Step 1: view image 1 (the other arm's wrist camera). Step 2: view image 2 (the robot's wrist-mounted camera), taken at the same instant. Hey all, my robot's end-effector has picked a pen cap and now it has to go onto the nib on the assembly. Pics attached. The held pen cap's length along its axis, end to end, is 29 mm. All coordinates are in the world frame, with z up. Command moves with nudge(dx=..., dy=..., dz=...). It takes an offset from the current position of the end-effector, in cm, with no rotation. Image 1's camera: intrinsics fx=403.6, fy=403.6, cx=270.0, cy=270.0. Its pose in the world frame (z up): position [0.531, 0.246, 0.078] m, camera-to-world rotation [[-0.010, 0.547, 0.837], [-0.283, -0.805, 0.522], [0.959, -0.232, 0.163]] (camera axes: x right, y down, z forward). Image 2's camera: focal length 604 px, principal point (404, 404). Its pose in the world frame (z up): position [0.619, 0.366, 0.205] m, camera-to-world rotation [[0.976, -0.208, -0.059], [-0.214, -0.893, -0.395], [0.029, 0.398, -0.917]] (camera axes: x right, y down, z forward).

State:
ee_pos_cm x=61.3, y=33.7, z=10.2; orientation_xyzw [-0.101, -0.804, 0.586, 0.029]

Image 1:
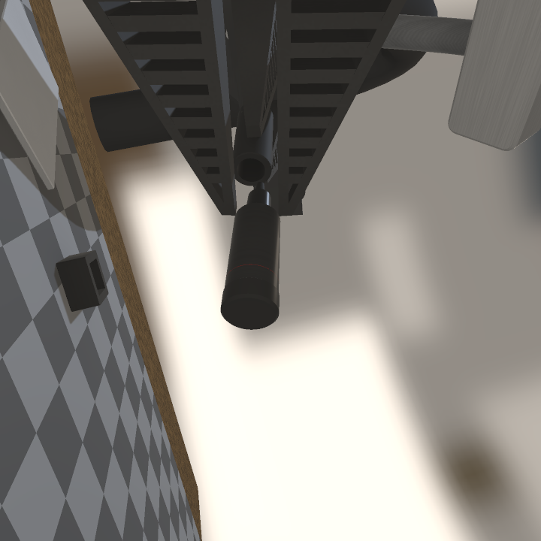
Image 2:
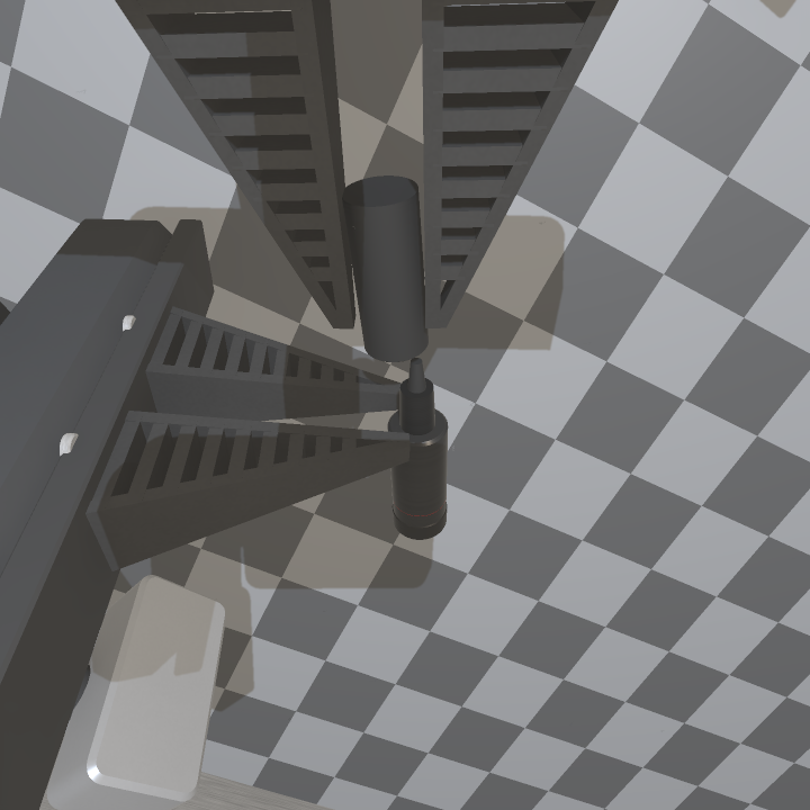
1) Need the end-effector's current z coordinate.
10.2
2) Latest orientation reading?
[-0.101, -0.804, 0.586, 0.029]
